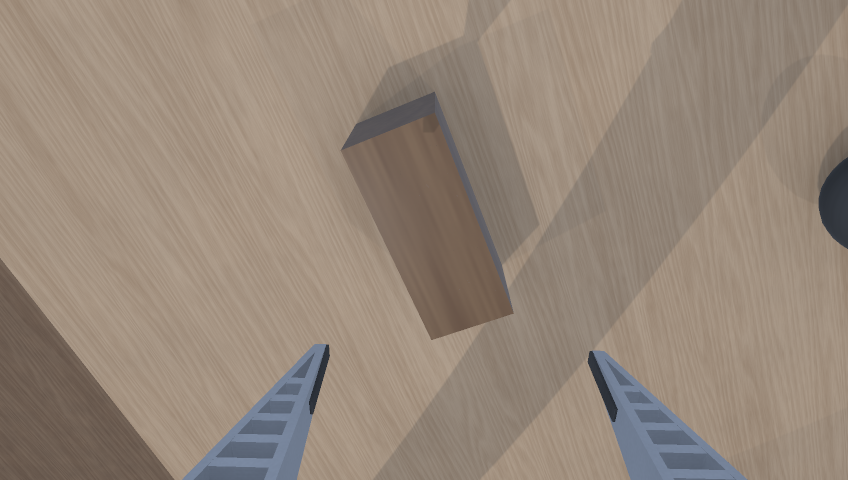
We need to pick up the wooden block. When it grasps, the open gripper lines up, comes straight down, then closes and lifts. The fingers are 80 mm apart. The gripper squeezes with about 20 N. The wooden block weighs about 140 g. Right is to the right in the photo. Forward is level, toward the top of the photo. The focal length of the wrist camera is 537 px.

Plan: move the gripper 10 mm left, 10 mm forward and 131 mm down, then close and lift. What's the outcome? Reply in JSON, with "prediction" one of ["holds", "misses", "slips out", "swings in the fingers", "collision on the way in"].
{"prediction": "holds"}

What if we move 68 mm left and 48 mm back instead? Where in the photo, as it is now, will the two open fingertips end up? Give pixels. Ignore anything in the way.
(146, 459) and (375, 465)

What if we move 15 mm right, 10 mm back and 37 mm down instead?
(389, 313) and (600, 318)

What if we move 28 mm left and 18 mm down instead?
(256, 317) and (491, 323)

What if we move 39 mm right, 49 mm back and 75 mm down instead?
(446, 341) and (615, 344)

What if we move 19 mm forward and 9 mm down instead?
(330, 280) and (588, 286)

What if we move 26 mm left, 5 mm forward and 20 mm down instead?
(262, 302) and (497, 307)

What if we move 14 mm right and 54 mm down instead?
(387, 268) and (587, 272)
